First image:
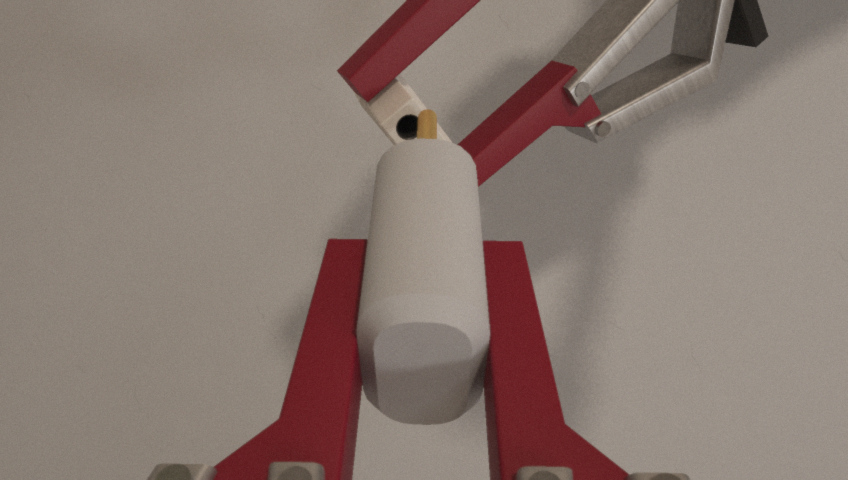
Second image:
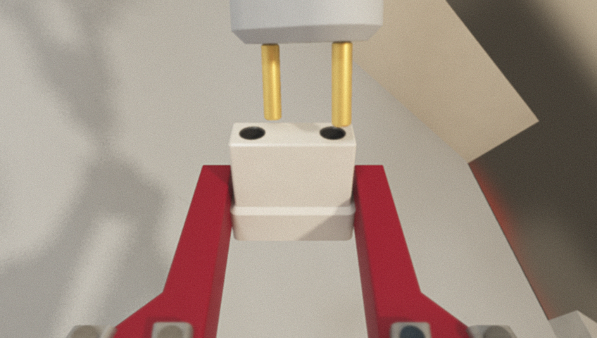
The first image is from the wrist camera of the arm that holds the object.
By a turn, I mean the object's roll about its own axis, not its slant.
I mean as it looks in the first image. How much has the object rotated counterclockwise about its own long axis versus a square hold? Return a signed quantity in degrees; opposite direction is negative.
0
